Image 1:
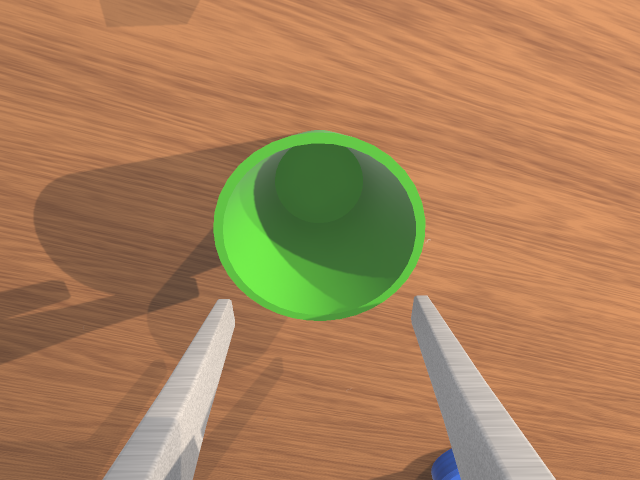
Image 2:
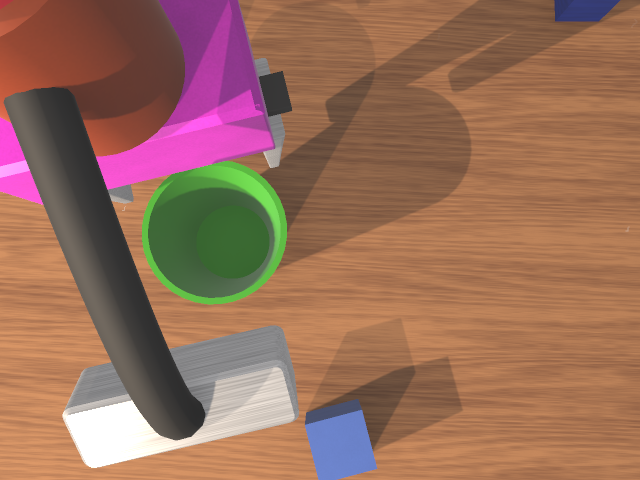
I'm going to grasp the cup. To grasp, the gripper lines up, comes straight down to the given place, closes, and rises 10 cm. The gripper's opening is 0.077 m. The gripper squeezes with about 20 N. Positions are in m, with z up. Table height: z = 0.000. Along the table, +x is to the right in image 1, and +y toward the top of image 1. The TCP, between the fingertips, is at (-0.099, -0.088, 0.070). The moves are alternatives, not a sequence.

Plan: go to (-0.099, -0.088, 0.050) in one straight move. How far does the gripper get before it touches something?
All the way

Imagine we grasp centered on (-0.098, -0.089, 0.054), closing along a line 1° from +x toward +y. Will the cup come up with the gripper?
No
